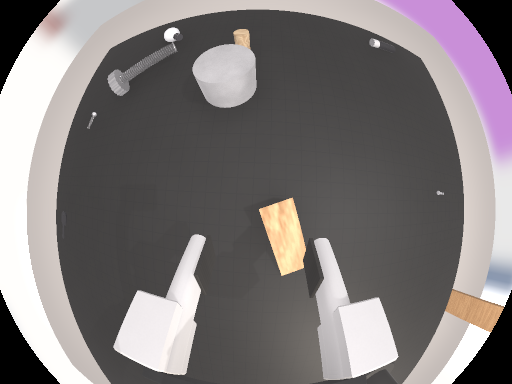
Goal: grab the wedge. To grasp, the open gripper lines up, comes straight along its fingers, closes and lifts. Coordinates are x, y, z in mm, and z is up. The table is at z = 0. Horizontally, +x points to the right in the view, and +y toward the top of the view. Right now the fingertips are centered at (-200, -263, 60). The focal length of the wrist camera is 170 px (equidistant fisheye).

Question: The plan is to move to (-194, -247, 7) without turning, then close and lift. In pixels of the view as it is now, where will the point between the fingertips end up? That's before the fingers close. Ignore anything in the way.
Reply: (265, 220)

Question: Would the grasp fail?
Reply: Yes.
